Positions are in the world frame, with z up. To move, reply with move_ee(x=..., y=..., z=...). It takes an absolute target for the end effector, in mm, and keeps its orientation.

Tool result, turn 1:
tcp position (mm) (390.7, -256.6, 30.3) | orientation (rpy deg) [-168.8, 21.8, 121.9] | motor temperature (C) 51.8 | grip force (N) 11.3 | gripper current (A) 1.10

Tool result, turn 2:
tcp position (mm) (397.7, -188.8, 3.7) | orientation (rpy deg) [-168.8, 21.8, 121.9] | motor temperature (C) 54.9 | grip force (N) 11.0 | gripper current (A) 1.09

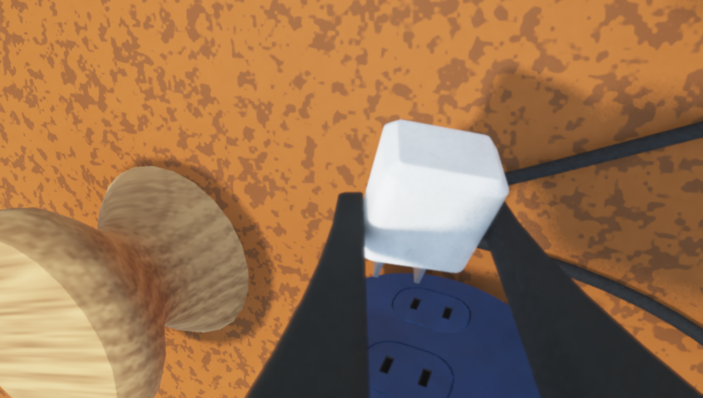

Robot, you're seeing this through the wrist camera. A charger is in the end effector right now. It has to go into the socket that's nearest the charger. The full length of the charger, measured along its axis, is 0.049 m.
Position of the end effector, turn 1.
(390.7, -256.6, 30.3)
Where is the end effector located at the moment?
(397.7, -188.8, 3.7)
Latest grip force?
11.0 N
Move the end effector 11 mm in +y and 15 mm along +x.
move_ee(x=412.7, y=-177.8, z=3.7)
